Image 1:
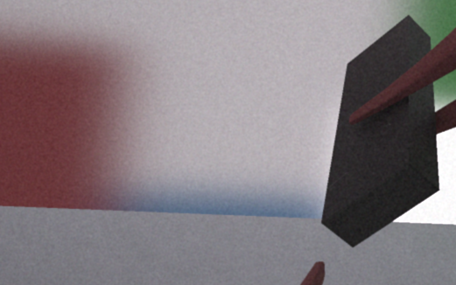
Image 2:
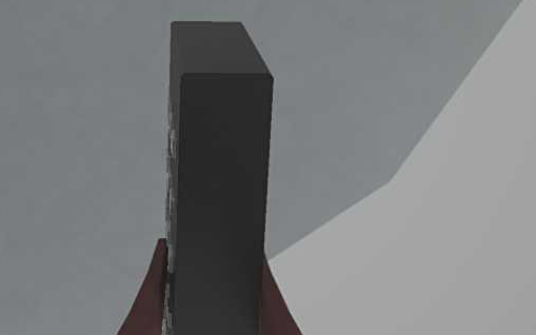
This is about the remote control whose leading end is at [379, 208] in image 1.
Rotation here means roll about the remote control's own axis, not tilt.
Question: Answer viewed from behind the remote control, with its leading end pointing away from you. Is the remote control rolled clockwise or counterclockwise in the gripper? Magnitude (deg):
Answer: clockwise, 5°

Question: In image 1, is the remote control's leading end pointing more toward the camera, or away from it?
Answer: toward
